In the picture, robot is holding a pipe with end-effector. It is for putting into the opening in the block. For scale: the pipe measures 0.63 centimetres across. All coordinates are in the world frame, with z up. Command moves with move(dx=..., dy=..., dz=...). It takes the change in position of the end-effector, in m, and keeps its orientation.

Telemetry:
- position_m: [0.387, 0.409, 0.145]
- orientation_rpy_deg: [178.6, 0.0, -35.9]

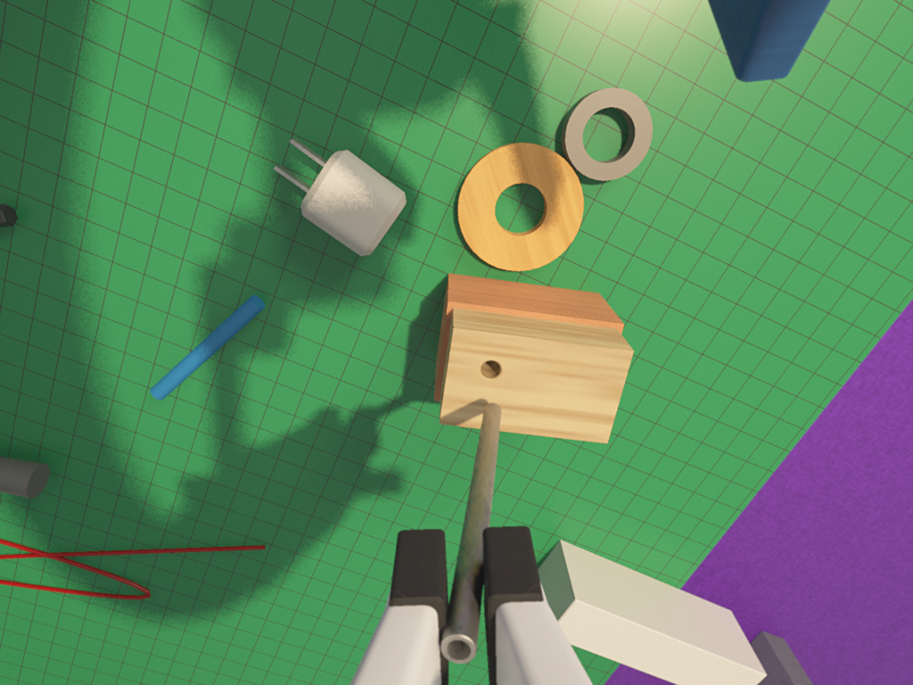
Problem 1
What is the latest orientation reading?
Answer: [178.6, 0.0, -35.9]
